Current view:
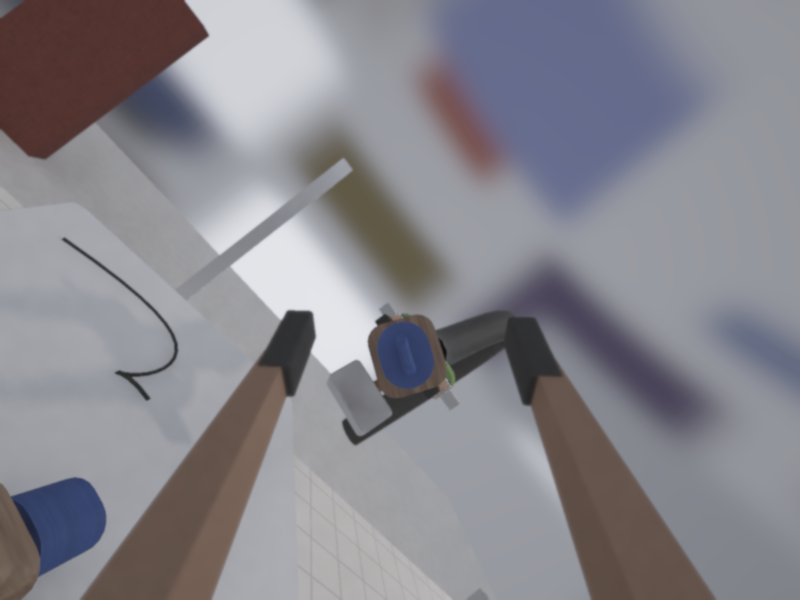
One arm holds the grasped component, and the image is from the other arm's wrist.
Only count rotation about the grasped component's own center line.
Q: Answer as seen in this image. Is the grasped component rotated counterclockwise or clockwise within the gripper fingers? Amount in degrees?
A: clockwise, 18°
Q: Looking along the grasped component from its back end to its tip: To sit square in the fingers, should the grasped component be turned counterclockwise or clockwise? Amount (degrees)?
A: clockwise, 18°
